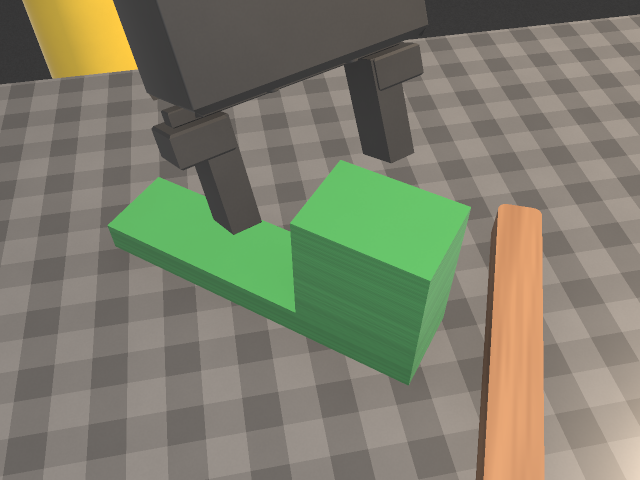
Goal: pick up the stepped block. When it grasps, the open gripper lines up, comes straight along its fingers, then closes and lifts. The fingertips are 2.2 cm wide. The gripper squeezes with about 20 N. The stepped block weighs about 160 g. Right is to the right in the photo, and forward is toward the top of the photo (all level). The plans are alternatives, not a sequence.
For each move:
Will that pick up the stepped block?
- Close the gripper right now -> No.
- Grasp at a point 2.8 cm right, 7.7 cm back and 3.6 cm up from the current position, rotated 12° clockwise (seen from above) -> No.
